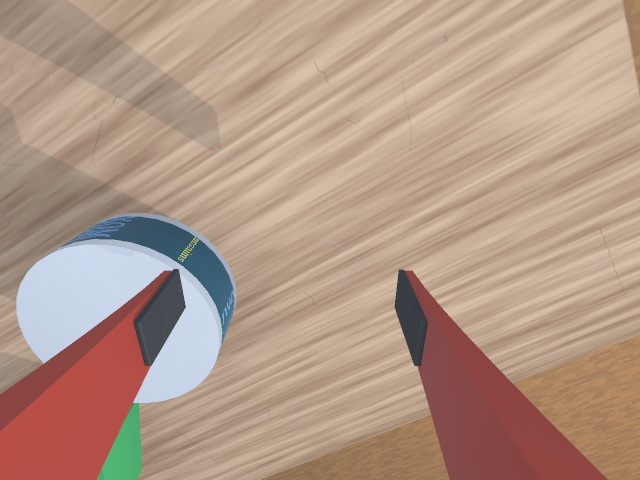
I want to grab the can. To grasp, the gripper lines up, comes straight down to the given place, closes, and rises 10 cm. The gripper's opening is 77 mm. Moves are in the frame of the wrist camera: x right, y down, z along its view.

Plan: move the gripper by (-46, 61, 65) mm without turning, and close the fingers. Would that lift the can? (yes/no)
no
